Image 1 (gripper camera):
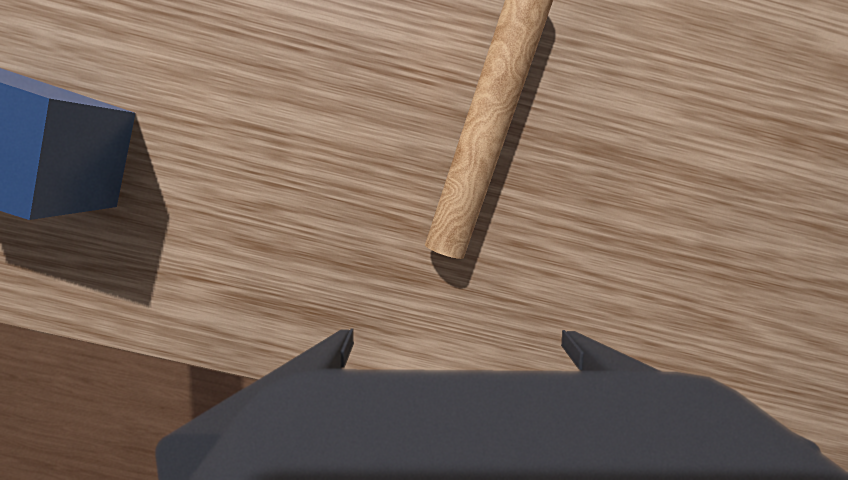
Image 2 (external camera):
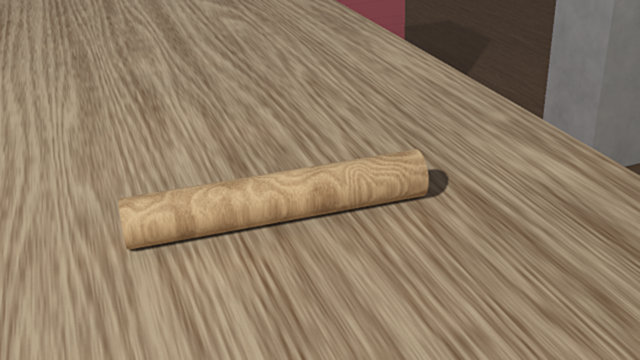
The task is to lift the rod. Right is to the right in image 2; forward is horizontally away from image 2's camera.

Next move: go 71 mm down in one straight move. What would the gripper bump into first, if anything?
Nothing
